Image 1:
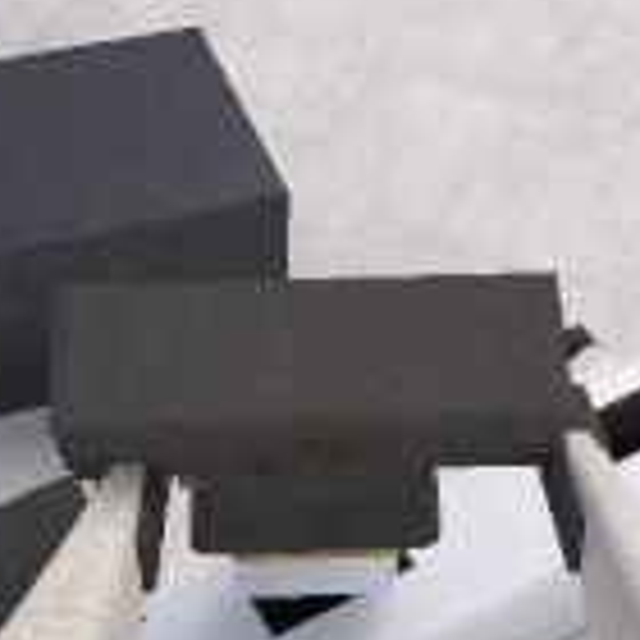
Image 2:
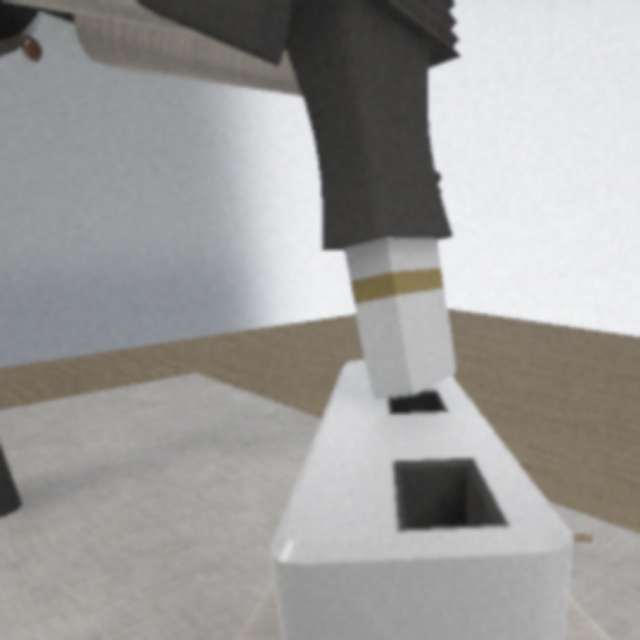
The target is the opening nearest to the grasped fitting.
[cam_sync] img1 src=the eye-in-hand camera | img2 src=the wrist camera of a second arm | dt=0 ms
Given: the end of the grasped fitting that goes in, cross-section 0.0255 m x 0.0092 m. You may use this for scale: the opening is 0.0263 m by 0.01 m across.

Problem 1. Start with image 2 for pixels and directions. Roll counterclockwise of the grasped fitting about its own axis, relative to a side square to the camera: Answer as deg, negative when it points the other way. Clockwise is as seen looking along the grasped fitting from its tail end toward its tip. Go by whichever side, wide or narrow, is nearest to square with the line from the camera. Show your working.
Across its tip, its midline runs from (399, 388) to (435, 383)
Square to the camera, that would run from (397, 389) to (436, 382)
So it's rolled about 25° clockwise
Answer: -25
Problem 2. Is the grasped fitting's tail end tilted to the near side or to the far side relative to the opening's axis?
far side
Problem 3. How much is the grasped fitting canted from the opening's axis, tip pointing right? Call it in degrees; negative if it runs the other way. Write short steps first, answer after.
Tip at (417, 386)
50 mm back along its center line: (372, 113)
If it were straight, that would be at (410, 105)
The difference has a component of 38.2 px left
At about 5.4 px/mm, that's 38.2 / 5.4 = 7.1 mm
Its tail end leans asin(7.1 / 50) = 8° that way, so its tip points right
Answer: +8
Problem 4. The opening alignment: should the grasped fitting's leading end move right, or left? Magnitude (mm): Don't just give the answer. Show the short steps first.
Tip at (417, 386), opening at (415, 401)
Gap along the axis ≈ 2.8 mm
Pushed straight in, it lands at (417, 399)
Its miss has a component of 2.2 px right
Scale that way ≈ 4.58 px/mm
Offset = 2.2 / 4.58 = 0.5 mm
Answer: 0.5 mm left
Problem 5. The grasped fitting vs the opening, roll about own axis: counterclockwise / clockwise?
clockwise
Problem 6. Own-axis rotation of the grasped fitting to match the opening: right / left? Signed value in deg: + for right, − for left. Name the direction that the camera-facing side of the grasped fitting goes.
+26
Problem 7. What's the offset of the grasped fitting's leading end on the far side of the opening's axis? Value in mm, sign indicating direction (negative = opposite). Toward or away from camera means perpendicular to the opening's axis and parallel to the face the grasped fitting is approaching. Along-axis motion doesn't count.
+2.2
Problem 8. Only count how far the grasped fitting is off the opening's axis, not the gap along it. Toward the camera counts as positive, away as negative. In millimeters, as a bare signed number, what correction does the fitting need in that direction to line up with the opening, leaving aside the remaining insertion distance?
2.2
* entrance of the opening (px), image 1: (329, 575)
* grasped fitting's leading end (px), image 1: (316, 570)
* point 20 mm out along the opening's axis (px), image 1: (325, 516)
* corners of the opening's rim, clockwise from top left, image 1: (248, 586), (380, 520), (409, 564), (274, 632)
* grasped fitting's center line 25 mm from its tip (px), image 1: (314, 515)
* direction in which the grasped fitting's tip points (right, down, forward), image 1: [-0.03, 0.35, 0.94]
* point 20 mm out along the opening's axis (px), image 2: (412, 300)
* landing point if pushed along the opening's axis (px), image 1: (316, 578)
